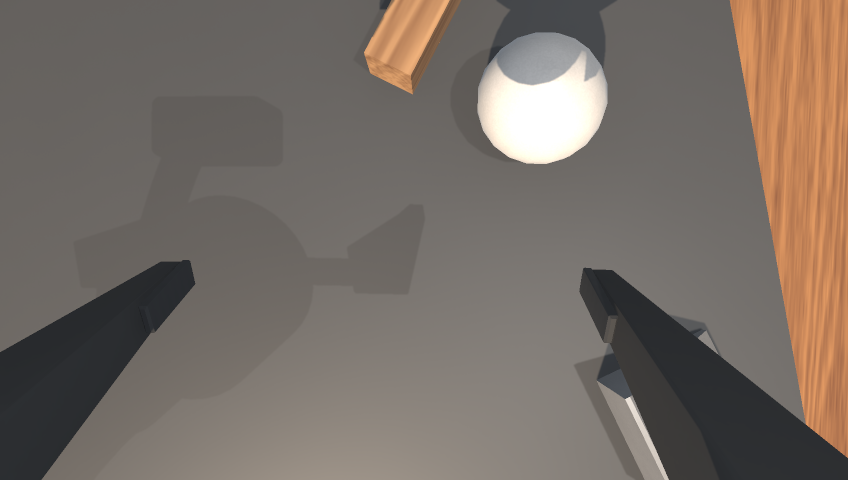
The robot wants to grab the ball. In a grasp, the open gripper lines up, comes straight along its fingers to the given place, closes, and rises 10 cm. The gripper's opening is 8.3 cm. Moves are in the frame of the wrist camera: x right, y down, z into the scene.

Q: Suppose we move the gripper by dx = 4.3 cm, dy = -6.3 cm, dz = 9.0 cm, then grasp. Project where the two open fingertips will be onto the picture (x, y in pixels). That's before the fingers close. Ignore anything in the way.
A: (408, 98) and (618, 101)

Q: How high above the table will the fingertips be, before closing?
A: 3.1 cm

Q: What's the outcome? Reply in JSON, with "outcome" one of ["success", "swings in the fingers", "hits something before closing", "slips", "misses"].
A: {"outcome": "success"}

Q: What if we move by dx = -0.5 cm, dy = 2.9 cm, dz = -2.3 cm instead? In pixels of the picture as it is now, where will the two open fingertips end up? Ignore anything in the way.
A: (99, 452) and (592, 465)

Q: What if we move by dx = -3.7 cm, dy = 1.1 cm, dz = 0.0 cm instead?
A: (20, 322) and (404, 330)
